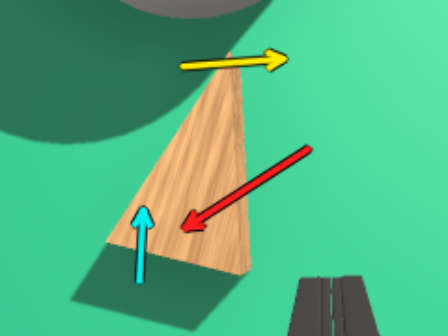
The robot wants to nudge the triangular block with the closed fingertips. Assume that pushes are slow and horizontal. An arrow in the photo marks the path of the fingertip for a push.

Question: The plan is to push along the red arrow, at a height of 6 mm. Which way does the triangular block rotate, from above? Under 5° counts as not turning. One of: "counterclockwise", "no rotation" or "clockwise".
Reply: clockwise
